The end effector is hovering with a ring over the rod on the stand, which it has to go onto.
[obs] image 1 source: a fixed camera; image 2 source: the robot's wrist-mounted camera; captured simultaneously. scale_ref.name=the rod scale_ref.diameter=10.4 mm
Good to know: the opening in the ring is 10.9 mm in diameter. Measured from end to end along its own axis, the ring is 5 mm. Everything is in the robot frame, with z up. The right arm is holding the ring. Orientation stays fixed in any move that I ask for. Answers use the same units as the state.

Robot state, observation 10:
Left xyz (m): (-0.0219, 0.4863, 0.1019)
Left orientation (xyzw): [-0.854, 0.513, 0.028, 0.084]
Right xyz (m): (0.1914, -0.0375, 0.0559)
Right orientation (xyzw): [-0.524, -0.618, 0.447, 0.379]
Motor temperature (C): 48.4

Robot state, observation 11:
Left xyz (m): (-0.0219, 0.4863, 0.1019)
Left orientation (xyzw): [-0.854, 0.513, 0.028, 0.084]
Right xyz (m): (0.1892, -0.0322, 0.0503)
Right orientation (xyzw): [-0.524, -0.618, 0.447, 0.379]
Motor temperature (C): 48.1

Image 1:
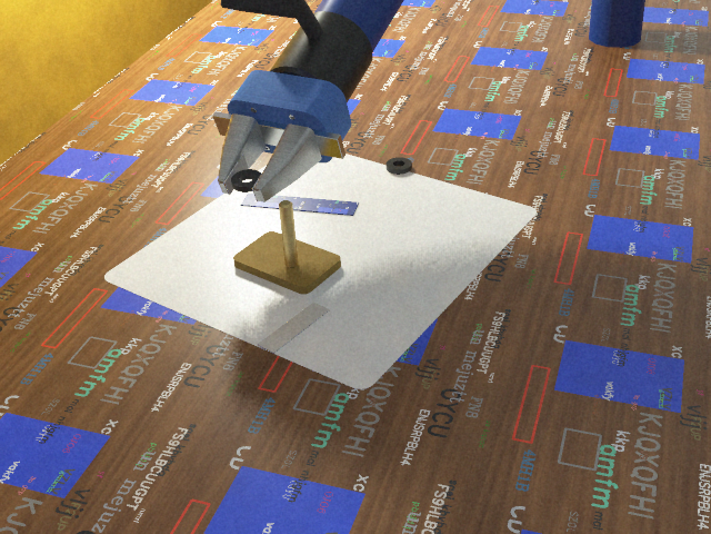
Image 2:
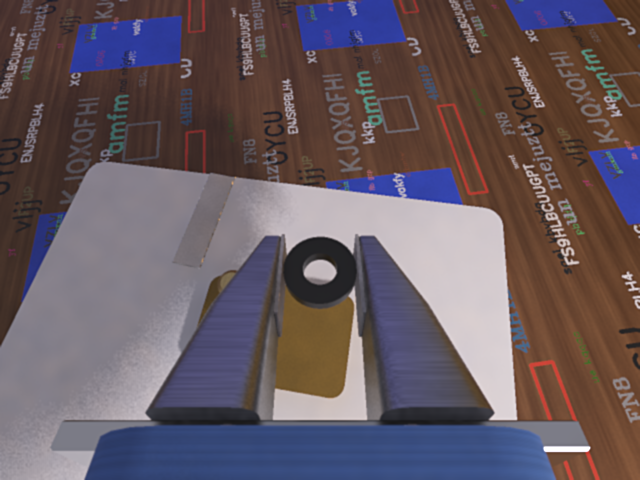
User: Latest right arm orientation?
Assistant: [-0.524, -0.618, 0.447, 0.379]

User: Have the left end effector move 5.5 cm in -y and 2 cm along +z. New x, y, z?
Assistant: (-0.0219, 0.4313, 0.1219)
